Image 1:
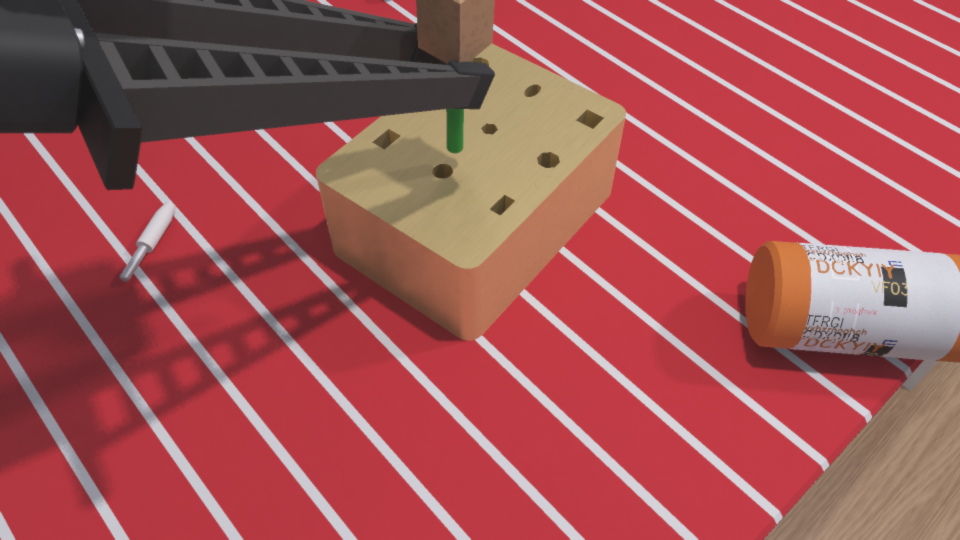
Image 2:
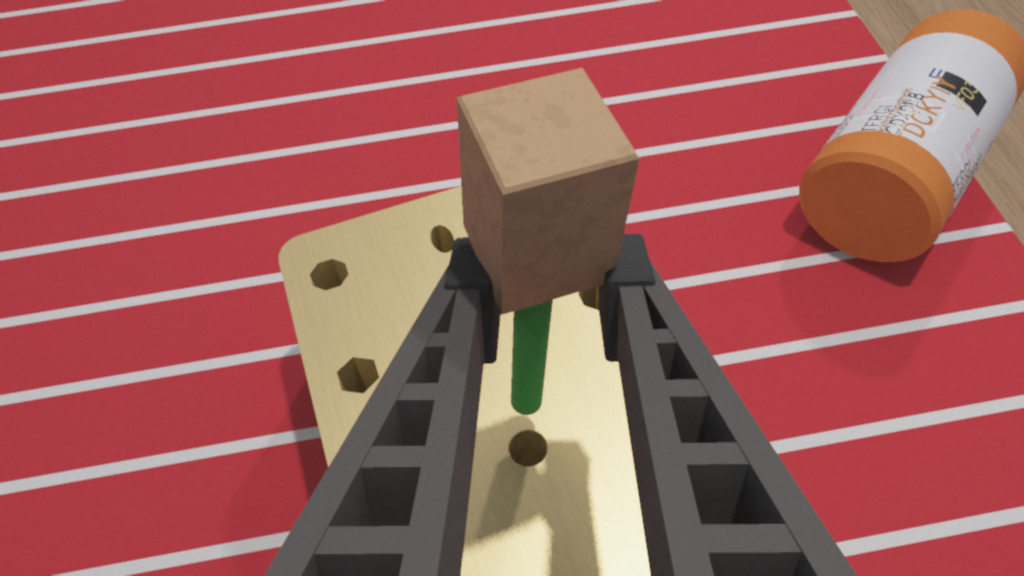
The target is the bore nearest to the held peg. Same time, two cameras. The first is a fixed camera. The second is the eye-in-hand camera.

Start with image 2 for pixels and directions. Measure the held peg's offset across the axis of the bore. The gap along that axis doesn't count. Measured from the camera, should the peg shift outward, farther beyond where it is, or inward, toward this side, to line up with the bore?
Inward
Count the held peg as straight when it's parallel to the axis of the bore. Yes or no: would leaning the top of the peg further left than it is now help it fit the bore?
yes
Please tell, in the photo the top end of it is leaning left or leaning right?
right
